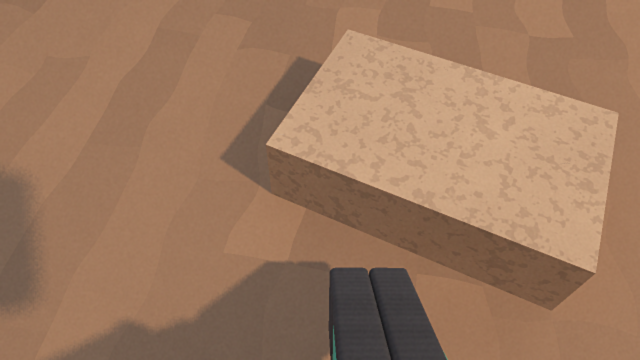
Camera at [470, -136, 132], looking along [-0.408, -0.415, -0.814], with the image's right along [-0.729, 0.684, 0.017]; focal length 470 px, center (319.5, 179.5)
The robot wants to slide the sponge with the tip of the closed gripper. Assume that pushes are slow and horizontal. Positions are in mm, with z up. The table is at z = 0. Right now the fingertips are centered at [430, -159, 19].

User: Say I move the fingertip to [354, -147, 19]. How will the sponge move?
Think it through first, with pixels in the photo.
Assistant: The push goes from [367, 300] to [566, 165].
In the photo, it goes mostly right.
The center of mass is at [438, 154]. Projected to the push's height, it's at [443, 143].
The push's line passes below the center of mass.
Pushing right, below the center of mass, turns it counterclockwise.
Answer: It slides, and turns counterclockwise by about 40° (seen from above).
